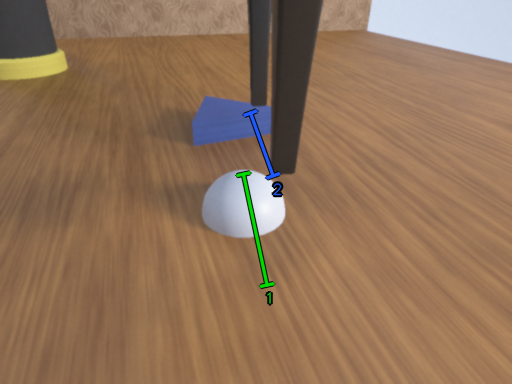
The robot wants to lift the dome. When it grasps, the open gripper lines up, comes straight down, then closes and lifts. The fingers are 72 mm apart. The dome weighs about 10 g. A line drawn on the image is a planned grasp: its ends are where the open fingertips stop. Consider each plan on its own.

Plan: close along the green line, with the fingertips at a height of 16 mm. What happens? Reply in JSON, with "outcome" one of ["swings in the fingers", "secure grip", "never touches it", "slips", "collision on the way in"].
{"outcome": "collision on the way in"}

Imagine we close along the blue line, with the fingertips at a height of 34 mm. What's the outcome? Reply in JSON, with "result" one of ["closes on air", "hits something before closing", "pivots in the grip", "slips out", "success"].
{"result": "closes on air"}
